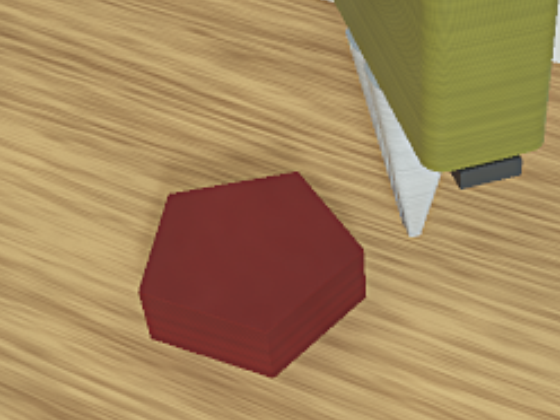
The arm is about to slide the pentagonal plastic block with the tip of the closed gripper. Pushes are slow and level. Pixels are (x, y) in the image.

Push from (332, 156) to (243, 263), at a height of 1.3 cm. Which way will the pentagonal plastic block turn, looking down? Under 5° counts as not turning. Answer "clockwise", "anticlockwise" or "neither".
anticlockwise
